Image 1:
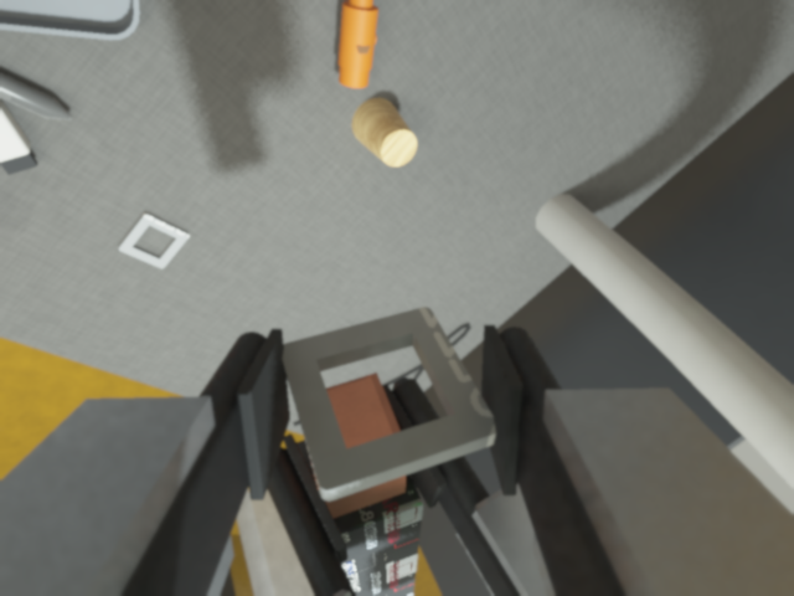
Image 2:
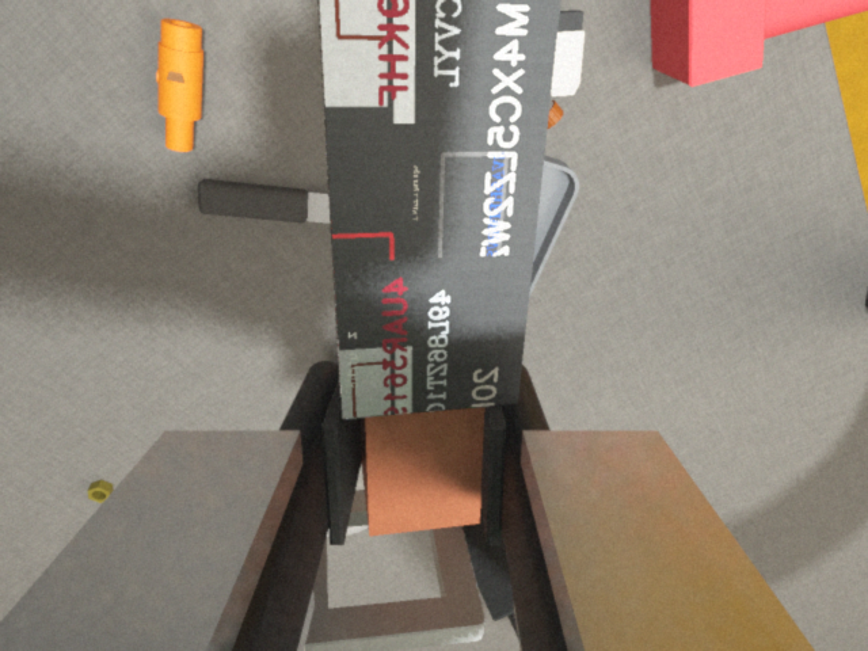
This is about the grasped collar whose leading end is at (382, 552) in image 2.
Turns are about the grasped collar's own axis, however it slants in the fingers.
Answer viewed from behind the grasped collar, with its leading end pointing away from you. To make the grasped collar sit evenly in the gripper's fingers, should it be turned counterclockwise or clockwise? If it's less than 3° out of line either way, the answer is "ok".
clockwise
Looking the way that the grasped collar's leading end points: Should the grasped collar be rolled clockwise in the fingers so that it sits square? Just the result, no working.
yes
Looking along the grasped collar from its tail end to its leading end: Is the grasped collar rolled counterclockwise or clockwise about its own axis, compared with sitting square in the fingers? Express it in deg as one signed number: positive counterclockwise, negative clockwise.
+20
